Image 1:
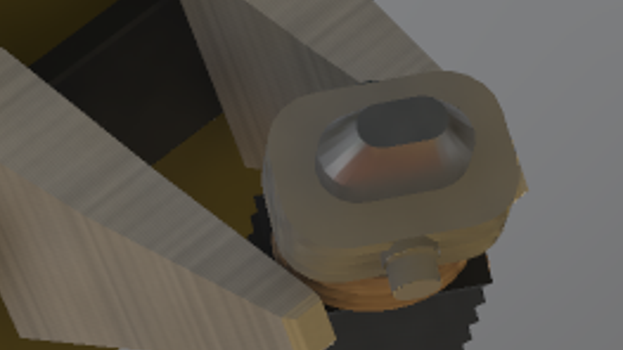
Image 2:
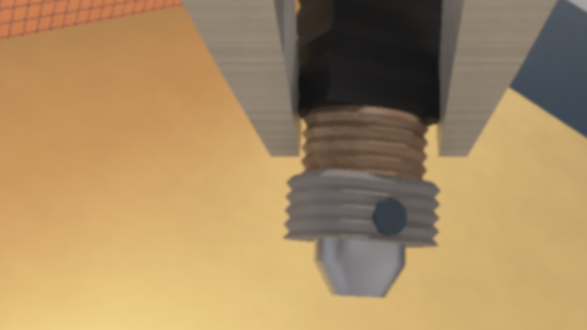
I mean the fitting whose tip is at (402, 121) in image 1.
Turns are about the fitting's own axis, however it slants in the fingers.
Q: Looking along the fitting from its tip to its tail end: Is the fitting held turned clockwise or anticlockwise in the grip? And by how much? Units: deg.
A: Clockwise, 29 degrees

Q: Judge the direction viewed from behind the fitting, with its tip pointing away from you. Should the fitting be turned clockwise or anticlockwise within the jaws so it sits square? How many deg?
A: Clockwise, 29 degrees

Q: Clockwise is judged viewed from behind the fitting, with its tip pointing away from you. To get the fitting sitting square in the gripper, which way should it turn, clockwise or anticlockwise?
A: Clockwise
